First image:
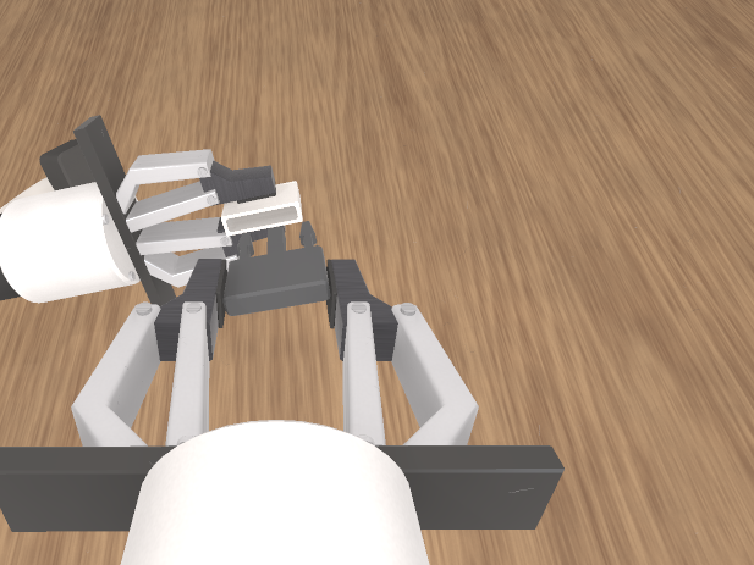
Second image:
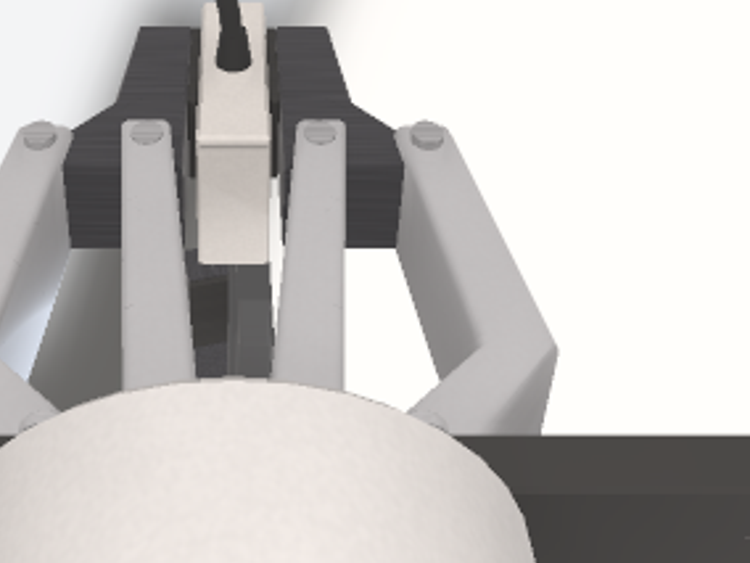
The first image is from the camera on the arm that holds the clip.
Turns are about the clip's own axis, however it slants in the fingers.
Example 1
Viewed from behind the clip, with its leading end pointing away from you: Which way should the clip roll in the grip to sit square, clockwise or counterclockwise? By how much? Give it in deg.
Clockwise, 12 degrees

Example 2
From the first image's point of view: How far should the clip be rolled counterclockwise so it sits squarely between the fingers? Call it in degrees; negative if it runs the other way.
-12

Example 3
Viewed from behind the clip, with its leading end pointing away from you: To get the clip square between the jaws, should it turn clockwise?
Yes

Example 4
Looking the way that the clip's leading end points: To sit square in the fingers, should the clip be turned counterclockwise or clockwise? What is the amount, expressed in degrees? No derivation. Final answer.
Clockwise, 12 degrees

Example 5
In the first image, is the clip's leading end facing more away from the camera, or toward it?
Away
